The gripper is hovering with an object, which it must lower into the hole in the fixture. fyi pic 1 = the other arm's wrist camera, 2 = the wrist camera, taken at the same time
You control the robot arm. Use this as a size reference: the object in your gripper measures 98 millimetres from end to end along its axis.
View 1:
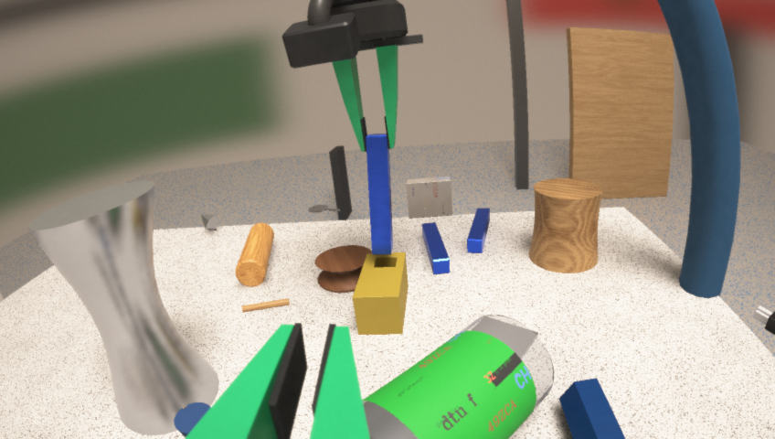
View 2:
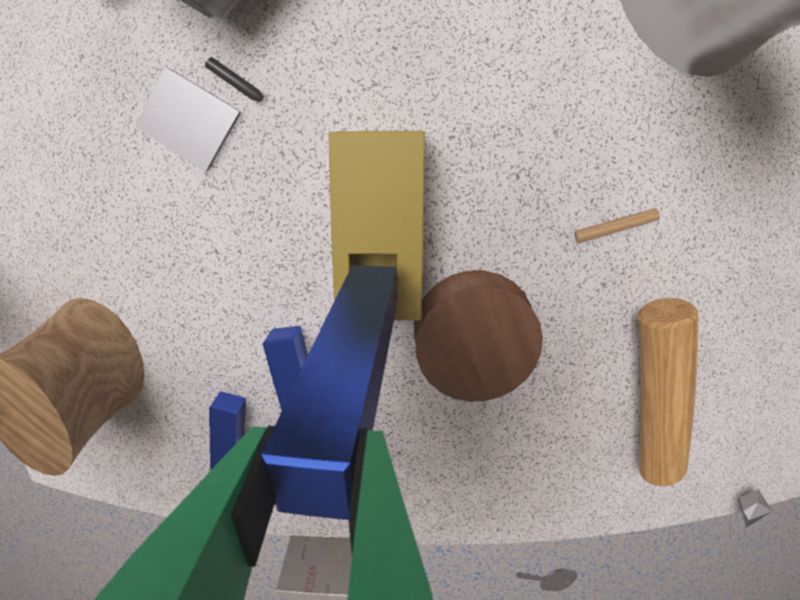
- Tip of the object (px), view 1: (382, 251)
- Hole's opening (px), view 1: (385, 261)
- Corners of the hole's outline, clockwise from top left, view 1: (376, 257), (397, 256), (395, 266), (373, 267)
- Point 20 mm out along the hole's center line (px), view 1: (383, 240)
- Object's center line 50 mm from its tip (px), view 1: (380, 194)
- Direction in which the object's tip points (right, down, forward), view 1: [0.04, 0.95, 0.30]
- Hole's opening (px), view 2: (373, 277)
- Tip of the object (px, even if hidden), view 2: (374, 285)
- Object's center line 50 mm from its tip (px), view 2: (351, 357)
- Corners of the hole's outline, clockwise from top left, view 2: (348, 254), (396, 254), (396, 299), (350, 299)
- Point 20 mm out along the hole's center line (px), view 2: (368, 294)
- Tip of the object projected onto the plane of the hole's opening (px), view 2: (376, 277)
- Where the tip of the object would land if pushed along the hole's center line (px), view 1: (384, 262)
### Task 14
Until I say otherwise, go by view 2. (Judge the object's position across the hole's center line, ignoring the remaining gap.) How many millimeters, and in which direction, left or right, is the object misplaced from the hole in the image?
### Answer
1.4 mm, right
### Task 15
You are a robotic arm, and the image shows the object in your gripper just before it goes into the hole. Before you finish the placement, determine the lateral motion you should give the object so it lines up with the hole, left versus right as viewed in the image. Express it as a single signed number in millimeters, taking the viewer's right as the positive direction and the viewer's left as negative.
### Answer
-1.4 mm
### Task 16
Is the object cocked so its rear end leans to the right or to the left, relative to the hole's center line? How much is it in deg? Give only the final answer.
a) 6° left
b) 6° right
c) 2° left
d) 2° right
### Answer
c
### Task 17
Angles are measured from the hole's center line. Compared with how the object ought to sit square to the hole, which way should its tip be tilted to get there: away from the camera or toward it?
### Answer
Away from the camera
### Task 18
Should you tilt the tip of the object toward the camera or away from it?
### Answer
away
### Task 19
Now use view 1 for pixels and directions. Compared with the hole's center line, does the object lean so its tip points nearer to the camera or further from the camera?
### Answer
Nearer
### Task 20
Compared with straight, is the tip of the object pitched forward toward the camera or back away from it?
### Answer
The tip is pitched forward toward the camera.
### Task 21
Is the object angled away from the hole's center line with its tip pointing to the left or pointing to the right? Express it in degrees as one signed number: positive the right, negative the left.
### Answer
-4
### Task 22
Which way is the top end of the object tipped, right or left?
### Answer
It's tipped right.
